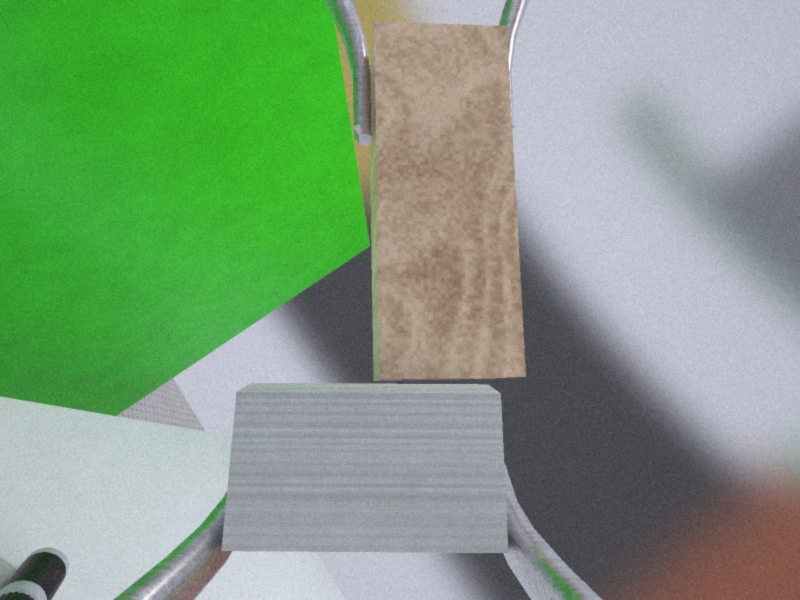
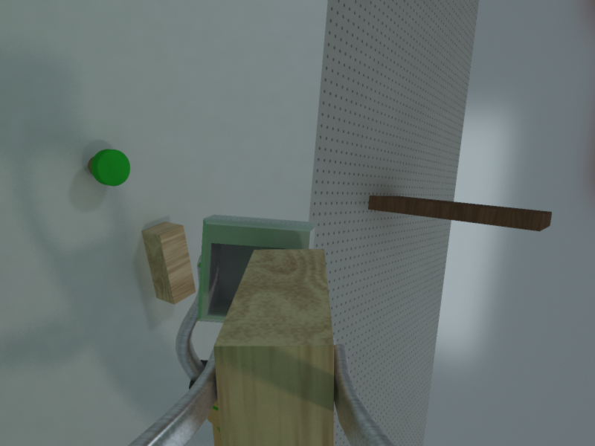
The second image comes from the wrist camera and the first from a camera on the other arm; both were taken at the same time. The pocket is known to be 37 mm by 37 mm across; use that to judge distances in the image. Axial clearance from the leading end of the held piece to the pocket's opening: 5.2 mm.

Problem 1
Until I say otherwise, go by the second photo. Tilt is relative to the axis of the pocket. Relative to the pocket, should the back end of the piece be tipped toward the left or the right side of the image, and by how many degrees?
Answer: Toward the right side, 2 degrees
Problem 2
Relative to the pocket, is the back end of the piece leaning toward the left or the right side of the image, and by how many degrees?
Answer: Toward the left side, 2 degrees
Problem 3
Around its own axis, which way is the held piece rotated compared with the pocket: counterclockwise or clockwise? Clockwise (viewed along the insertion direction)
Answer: counterclockwise
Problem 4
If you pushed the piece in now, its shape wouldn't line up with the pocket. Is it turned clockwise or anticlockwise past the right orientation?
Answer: It's turned anticlockwise past it.
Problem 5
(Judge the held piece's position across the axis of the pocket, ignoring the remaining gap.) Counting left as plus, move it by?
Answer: 22.1 mm
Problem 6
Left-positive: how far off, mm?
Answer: -22.1 mm
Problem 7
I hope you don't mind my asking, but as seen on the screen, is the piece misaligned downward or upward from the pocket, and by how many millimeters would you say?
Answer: Upward, 1.1 mm
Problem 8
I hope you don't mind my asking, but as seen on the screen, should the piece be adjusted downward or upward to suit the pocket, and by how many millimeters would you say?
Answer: Downward, 1.1 mm
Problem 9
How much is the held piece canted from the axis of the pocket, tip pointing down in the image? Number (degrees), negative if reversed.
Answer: -9
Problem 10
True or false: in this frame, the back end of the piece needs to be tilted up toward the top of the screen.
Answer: True
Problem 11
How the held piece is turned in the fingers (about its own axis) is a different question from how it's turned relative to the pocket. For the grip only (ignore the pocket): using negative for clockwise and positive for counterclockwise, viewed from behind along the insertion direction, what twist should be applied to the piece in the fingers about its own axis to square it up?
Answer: -3°
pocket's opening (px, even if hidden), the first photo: (355, 397)
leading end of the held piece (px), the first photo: (442, 379)
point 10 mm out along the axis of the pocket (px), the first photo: (357, 358)
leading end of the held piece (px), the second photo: (289, 282)
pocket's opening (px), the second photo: (246, 282)
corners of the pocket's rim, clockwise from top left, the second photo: (211, 243), (285, 248), (280, 320), (207, 315)
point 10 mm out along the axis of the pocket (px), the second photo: (243, 286)
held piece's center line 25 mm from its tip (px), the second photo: (287, 303)
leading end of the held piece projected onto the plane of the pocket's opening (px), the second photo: (289, 279)
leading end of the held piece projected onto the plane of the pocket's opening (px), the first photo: (442, 399)
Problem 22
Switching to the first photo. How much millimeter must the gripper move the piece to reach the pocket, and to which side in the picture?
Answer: 21.9 mm to the left
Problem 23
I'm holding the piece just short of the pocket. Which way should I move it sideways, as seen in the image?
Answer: Left.
